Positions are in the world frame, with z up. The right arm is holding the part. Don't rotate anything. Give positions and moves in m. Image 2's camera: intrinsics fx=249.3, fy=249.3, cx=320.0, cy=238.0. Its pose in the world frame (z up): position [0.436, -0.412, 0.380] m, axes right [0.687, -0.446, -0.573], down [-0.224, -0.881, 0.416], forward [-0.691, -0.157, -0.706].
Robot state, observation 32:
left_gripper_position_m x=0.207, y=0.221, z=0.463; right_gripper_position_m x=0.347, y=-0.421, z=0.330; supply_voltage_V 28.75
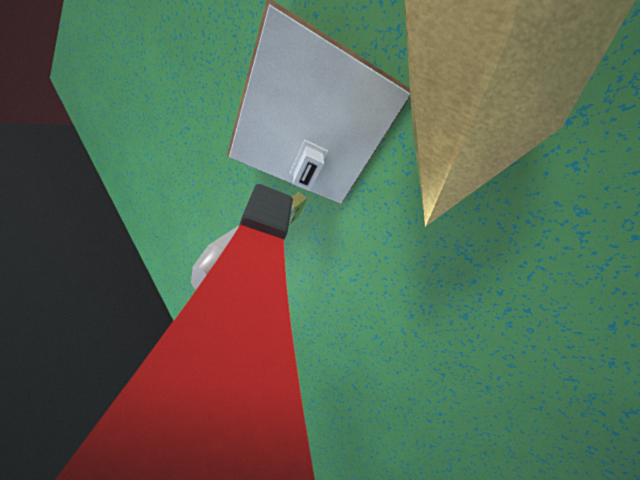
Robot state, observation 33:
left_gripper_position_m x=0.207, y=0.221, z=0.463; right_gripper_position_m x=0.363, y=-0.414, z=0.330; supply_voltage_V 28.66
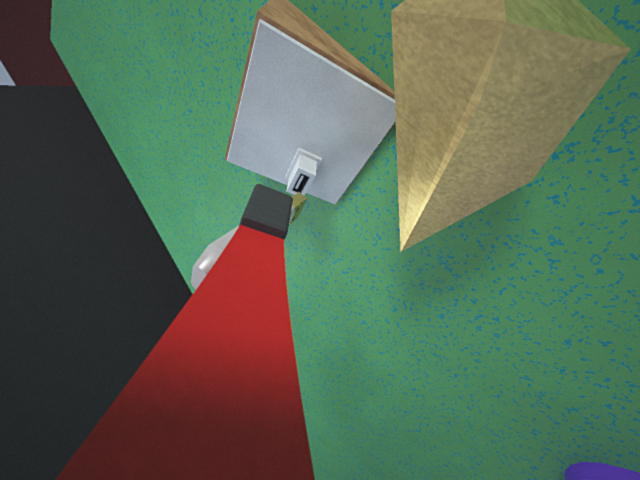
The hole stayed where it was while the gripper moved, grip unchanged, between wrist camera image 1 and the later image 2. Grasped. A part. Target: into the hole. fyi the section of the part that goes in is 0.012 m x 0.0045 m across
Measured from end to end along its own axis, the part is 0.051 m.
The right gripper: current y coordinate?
-0.414 m
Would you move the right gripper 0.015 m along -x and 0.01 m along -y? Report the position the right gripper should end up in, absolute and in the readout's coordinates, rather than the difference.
x=0.348, y=-0.424, z=0.330
